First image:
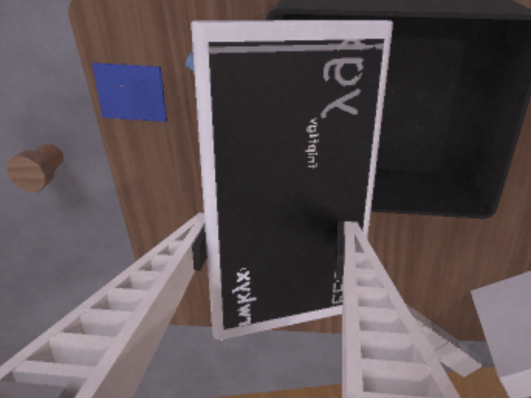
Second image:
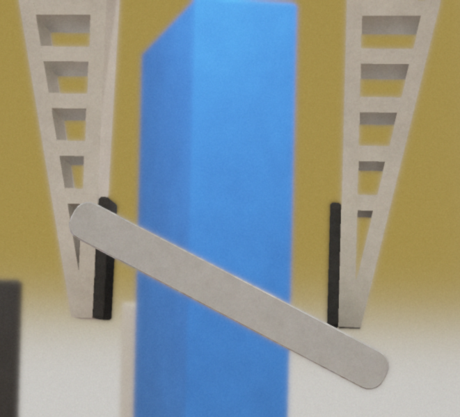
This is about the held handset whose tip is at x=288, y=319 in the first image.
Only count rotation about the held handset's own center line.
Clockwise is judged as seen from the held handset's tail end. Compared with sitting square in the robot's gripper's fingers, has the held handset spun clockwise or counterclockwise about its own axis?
counterclockwise
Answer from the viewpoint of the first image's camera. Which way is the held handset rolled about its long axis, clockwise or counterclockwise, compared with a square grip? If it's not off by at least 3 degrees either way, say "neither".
counterclockwise
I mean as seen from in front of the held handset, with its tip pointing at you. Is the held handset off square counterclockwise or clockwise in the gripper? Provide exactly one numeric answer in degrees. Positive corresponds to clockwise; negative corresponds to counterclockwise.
+26
